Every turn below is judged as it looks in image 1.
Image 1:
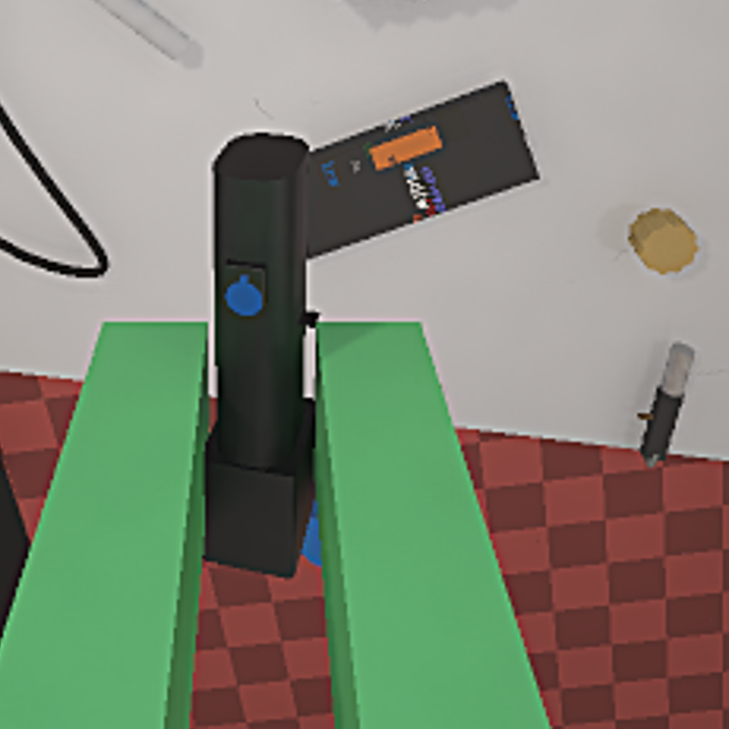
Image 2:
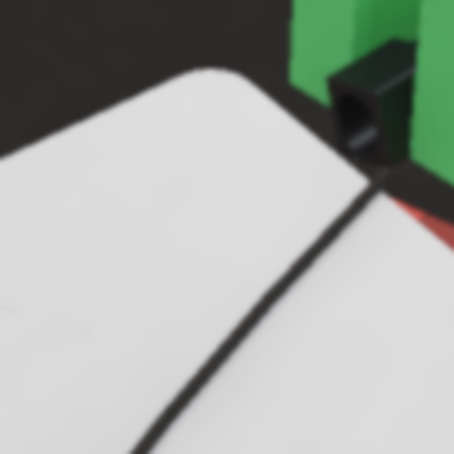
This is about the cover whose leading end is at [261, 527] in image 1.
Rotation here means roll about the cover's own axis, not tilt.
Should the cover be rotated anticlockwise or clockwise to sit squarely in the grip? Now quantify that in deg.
anticlockwise, 14°

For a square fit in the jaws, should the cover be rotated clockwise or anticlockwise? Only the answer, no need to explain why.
anticlockwise
